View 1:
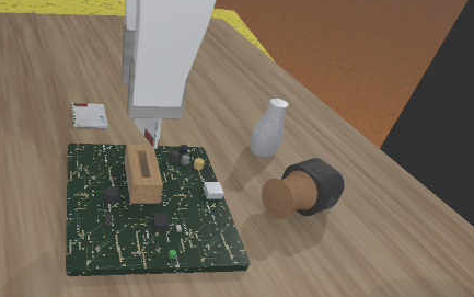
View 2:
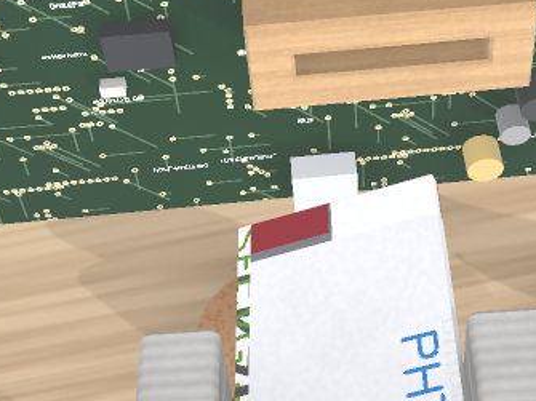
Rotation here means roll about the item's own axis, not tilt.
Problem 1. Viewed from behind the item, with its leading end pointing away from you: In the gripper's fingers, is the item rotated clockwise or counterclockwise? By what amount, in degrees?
19° counterclockwise
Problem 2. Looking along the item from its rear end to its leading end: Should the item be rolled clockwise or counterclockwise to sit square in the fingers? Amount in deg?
19° clockwise
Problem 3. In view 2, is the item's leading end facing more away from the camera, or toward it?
Away
